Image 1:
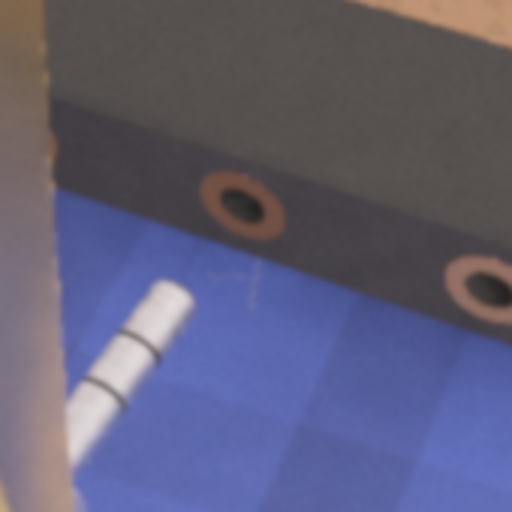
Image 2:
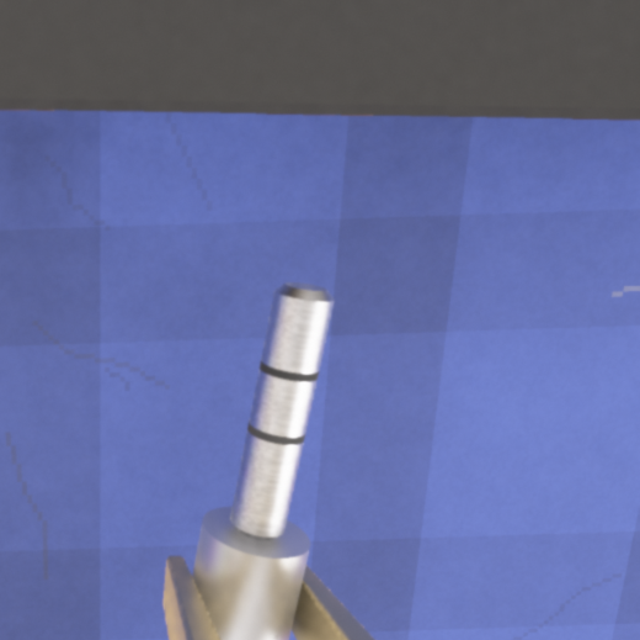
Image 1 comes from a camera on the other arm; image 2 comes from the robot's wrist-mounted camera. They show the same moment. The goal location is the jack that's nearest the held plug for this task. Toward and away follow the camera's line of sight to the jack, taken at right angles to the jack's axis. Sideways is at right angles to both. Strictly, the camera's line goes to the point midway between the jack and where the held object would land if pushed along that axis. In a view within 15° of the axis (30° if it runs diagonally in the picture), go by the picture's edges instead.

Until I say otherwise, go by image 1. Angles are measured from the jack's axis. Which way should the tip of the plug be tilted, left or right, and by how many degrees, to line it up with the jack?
Left, 5 degrees
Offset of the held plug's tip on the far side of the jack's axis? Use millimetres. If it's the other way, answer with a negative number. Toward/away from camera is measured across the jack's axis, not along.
-3
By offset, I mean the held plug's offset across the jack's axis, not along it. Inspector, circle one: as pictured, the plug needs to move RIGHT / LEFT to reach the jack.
Right
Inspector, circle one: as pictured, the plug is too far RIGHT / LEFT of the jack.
Left
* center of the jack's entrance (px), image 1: [242, 206]
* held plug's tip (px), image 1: [178, 294]
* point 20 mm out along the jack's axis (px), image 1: [172, 321]
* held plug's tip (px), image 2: [305, 286]
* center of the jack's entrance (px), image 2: [314, 114]
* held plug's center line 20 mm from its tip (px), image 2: [271, 454]
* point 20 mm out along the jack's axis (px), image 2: [293, 297]
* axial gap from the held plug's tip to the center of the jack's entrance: 18 mm
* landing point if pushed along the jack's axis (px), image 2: [326, 114]
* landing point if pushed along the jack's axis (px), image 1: [242, 190]
